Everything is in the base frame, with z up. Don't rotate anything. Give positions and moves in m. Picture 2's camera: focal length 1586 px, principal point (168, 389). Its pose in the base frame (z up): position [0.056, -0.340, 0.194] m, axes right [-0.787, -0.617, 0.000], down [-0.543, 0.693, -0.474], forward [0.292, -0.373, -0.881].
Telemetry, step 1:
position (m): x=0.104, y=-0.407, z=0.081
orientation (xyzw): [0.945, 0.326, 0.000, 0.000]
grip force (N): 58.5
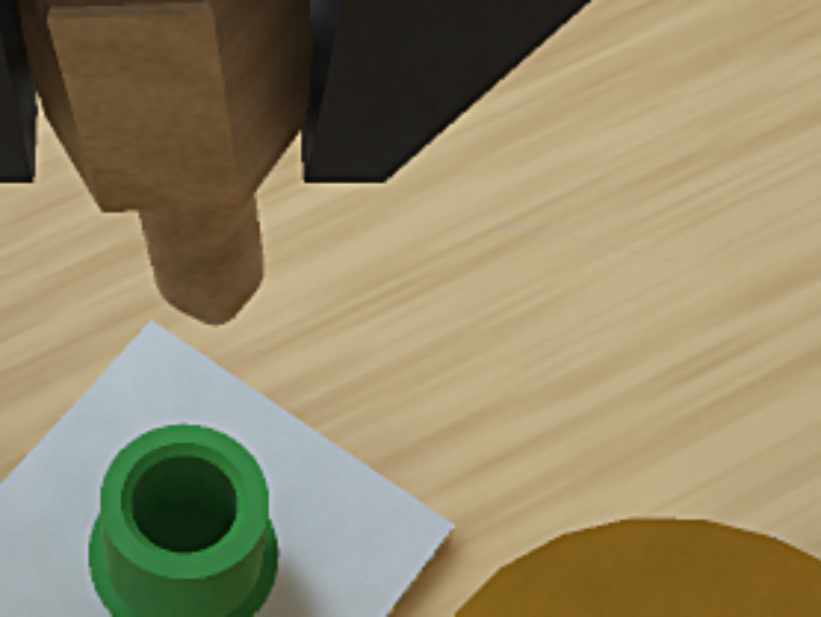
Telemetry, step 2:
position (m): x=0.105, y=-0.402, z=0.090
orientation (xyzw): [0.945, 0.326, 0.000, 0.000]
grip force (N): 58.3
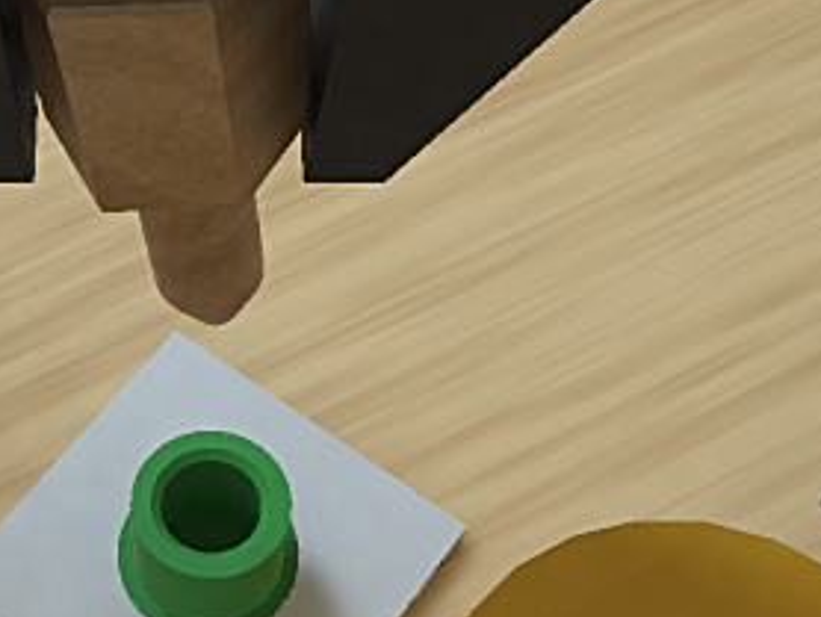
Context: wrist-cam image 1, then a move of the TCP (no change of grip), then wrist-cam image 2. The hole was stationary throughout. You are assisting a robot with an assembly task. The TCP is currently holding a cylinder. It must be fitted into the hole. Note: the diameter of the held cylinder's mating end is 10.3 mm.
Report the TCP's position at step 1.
x=0.104, y=-0.407, z=0.081
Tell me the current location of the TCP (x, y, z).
x=0.105, y=-0.402, z=0.090
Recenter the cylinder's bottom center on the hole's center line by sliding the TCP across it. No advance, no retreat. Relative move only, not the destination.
x=-0.001, y=0.000, z=0.000
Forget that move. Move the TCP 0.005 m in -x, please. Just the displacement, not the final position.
x=-0.005, y=0.000, z=0.000
